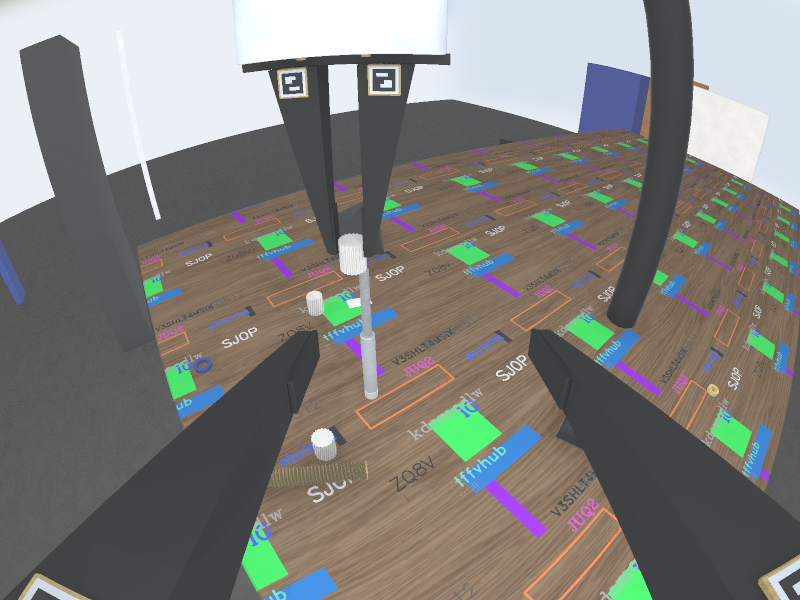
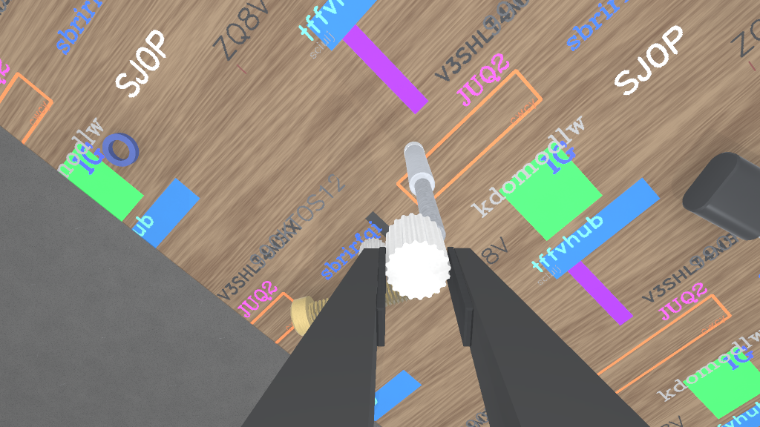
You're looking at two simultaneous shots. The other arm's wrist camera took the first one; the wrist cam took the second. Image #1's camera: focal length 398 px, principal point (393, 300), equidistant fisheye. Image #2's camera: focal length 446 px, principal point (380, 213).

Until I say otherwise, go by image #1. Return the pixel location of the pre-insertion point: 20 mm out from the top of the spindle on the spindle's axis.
(362, 243)

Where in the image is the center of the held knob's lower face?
(353, 268)

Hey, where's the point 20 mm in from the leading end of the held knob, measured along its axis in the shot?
(351, 242)

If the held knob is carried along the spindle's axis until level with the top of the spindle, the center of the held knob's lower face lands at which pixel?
(353, 268)

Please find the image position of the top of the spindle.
(363, 268)

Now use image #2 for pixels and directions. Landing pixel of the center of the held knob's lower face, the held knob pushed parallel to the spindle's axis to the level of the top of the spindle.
(413, 239)

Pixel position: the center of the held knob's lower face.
(413, 239)

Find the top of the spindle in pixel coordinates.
(435, 236)

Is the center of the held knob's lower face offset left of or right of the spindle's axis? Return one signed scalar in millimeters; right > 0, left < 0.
-6.9

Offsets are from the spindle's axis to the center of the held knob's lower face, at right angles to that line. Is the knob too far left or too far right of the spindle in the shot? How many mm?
Left, 6.9 mm

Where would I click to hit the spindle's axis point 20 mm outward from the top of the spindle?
(441, 264)

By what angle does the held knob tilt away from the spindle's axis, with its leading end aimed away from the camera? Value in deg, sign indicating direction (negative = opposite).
0

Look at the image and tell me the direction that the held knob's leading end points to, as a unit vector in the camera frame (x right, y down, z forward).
[0.02, -0.33, 0.94]
